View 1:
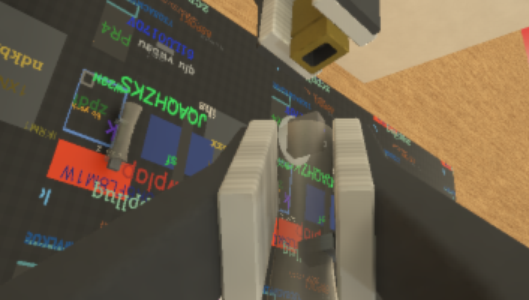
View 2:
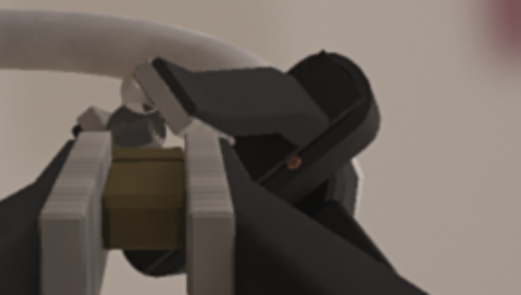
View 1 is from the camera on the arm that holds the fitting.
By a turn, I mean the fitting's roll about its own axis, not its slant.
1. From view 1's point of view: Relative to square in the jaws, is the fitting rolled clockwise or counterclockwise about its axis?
Counterclockwise
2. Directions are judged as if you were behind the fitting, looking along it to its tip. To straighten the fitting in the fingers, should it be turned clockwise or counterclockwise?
Clockwise
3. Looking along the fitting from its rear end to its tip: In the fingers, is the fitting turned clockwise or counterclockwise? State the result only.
Counterclockwise
